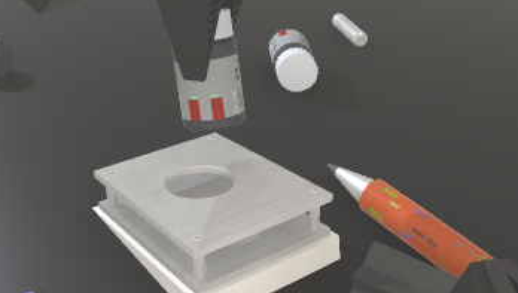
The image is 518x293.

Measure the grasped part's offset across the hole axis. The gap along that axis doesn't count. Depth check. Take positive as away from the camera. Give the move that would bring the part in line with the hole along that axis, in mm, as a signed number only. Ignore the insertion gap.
-22
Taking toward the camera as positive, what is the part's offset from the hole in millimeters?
-22 mm
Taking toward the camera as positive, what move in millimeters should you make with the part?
22 mm
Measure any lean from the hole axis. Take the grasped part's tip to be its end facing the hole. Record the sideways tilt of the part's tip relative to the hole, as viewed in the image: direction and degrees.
Right, 4°
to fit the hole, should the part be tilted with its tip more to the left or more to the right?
left
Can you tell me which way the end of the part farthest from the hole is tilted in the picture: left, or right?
Left
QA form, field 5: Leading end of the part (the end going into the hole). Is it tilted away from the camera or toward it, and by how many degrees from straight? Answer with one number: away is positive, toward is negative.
-8°
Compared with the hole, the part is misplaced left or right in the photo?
Right
